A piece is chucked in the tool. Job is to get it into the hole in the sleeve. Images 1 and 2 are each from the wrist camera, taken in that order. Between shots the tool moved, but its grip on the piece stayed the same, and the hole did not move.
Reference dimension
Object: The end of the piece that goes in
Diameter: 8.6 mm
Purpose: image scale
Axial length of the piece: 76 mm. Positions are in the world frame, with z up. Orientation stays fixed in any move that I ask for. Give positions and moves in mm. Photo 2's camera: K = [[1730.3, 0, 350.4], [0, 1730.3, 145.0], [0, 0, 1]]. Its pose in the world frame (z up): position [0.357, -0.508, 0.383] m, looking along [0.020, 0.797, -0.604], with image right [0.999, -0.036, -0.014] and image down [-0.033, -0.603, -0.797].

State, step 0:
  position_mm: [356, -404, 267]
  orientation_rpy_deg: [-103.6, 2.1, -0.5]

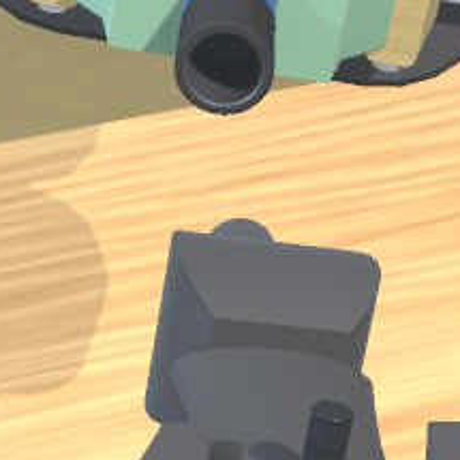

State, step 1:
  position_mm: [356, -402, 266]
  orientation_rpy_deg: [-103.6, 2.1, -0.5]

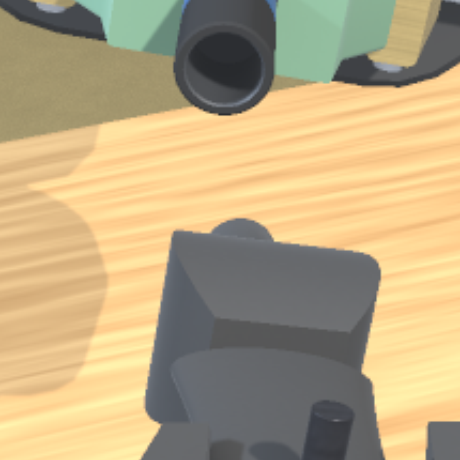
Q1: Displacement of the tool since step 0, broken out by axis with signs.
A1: [0, 2, -1]
